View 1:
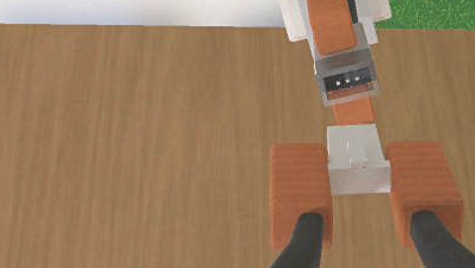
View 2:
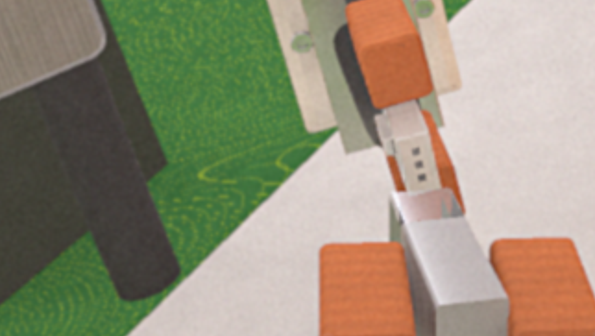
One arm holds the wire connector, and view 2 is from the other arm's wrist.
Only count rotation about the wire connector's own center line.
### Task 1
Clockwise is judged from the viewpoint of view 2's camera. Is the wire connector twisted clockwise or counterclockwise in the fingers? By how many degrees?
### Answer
Clockwise, 2°
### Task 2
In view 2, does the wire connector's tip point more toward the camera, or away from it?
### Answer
Toward
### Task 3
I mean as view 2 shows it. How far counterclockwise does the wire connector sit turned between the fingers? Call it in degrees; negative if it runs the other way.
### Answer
-2
